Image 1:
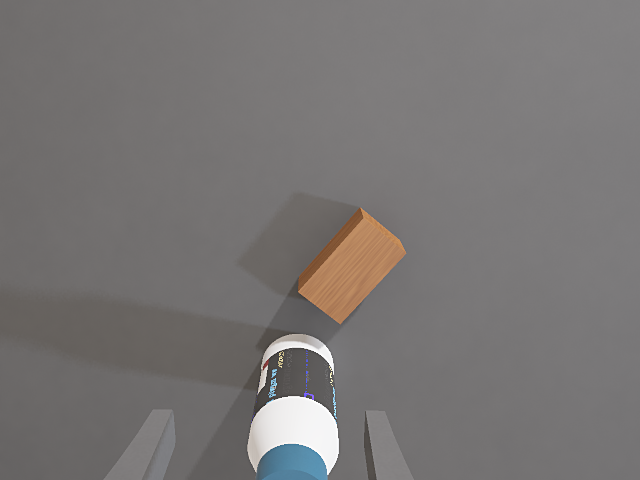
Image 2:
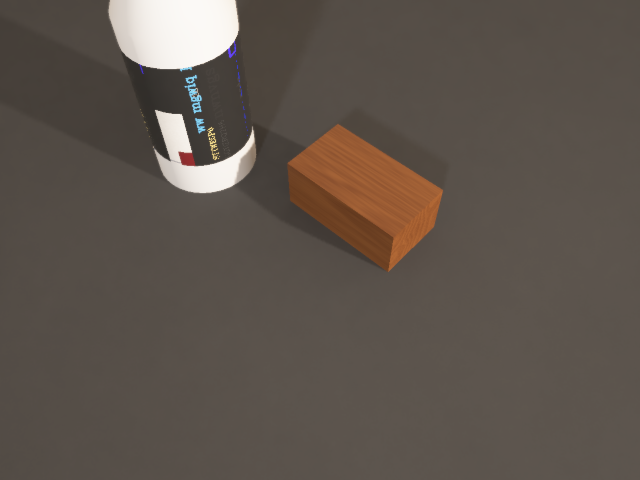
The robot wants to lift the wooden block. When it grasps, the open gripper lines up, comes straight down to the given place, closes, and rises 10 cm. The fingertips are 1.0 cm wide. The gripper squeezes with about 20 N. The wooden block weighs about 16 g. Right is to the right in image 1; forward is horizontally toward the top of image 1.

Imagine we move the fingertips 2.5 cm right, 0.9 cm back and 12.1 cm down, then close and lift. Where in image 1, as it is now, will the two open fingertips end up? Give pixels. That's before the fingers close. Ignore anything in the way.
(292, 280) and (393, 280)

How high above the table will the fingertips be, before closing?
2.5 cm

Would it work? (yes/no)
no

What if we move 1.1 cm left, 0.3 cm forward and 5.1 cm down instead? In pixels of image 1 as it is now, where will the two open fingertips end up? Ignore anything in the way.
(176, 322) and (317, 323)

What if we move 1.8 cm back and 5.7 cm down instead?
(217, 369) and (349, 370)

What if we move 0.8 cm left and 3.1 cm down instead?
(171, 362) and (327, 363)

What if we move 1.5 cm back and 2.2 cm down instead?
(197, 421) and (356, 422)
